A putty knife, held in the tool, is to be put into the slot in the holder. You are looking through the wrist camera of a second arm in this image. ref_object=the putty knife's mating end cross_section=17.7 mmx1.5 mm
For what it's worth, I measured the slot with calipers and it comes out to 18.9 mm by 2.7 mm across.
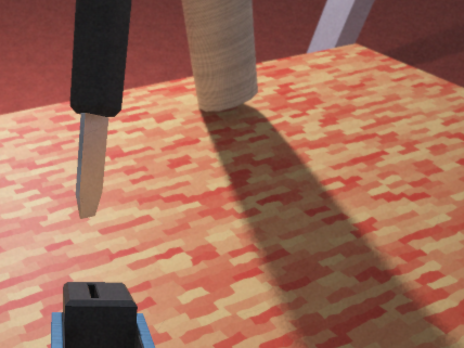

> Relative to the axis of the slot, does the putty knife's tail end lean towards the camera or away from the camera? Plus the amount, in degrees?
1° towards
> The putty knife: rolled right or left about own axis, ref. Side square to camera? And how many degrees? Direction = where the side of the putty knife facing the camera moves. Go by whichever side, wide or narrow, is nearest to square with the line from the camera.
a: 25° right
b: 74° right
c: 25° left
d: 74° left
c
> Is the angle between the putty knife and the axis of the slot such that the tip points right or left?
Left
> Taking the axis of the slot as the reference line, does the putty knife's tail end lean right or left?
Right
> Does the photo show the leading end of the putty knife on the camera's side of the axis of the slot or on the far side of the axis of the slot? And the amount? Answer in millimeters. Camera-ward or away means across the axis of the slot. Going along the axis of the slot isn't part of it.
4.7 mm to the camera's side
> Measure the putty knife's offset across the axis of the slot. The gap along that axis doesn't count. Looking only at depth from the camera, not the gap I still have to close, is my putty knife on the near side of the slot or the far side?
It's on the near side.
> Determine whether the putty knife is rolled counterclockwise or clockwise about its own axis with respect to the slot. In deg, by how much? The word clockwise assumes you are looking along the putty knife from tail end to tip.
30° clockwise
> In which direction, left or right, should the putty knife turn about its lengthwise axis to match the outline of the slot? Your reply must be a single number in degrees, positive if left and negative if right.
-30
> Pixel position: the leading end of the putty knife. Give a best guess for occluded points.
(87, 217)
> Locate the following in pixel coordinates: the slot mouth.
(93, 290)
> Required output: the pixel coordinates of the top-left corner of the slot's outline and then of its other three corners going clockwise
(87, 283), (94, 283), (99, 297), (91, 297)
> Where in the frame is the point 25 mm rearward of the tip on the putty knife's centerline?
(93, 137)
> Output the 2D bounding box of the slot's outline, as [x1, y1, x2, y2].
[87, 283, 99, 297]
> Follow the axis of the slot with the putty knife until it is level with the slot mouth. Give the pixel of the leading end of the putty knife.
(84, 293)
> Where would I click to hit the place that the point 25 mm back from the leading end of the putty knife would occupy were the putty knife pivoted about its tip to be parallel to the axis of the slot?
(90, 137)
